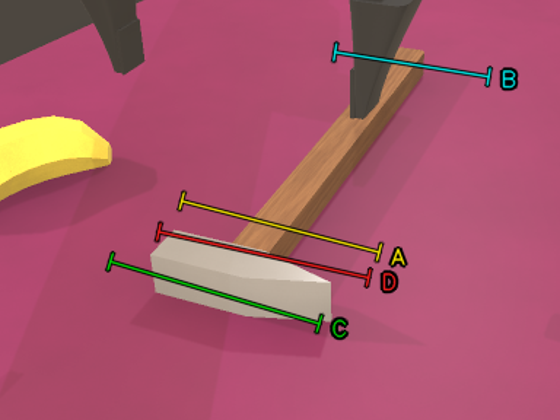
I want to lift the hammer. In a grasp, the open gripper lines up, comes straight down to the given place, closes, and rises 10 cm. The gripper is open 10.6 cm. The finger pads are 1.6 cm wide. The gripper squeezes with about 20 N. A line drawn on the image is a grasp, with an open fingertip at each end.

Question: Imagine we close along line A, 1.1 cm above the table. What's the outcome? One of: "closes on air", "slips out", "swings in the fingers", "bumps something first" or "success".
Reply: success
